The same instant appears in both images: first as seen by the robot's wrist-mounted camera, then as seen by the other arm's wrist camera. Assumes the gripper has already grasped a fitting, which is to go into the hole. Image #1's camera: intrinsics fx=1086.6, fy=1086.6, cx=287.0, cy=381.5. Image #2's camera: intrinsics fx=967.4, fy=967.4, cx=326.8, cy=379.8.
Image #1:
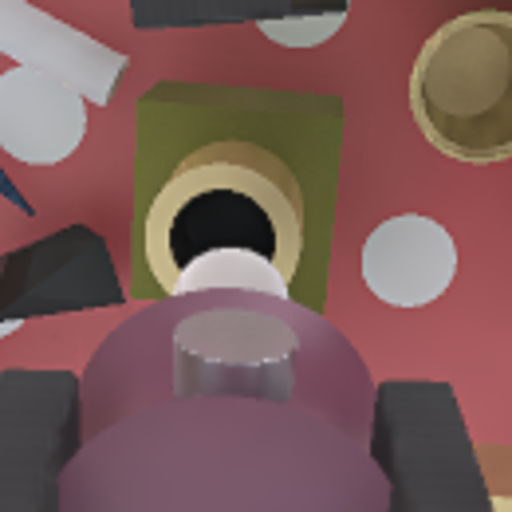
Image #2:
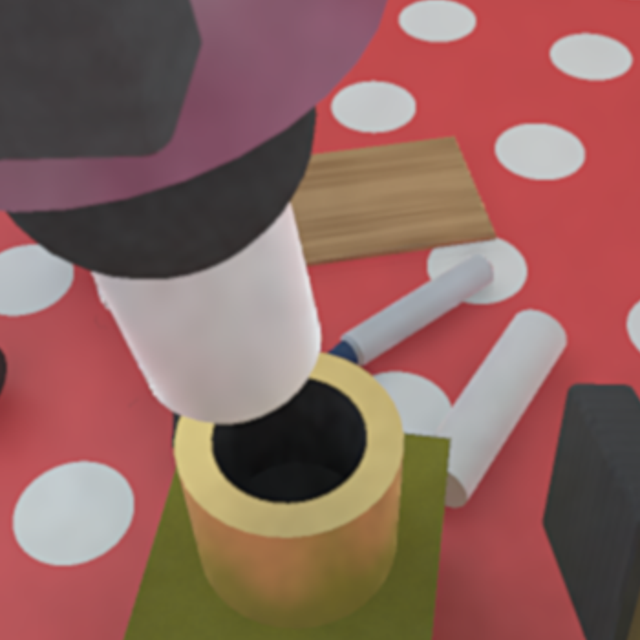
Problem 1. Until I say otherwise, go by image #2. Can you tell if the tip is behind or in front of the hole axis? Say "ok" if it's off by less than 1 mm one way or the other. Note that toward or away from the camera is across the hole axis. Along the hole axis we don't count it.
In front
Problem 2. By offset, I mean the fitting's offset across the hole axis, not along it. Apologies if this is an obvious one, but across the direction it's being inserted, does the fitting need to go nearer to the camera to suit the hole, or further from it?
further
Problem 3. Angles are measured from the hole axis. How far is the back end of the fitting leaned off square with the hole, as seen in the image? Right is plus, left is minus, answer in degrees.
-7°
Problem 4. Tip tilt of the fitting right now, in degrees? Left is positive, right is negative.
-7°
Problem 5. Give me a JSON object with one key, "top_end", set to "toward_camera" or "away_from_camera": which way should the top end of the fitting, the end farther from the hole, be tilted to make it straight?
{"top_end": "away_from_camera"}
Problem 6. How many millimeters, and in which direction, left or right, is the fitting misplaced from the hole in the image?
5.7 mm, left
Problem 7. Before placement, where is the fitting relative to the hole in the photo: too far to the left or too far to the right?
It's too far to the left.
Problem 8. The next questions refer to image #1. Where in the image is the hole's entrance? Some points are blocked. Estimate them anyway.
(222, 242)
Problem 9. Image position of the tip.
(231, 299)
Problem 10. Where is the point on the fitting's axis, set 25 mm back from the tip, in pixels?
(229, 363)
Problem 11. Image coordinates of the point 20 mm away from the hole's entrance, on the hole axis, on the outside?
(212, 270)
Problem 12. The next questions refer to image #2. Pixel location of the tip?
(233, 351)
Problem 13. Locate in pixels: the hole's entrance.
(289, 436)
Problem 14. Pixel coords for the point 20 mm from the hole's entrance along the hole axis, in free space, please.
(280, 338)
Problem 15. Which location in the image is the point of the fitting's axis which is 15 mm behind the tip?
(202, 265)
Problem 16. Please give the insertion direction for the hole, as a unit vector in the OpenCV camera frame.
[0.02, 0.63, 0.78]
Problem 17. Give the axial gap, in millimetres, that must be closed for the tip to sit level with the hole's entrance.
21.3 mm
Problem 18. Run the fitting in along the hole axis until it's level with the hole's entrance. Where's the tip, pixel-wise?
(248, 455)
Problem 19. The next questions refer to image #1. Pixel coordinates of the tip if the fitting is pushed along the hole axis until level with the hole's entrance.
(240, 267)
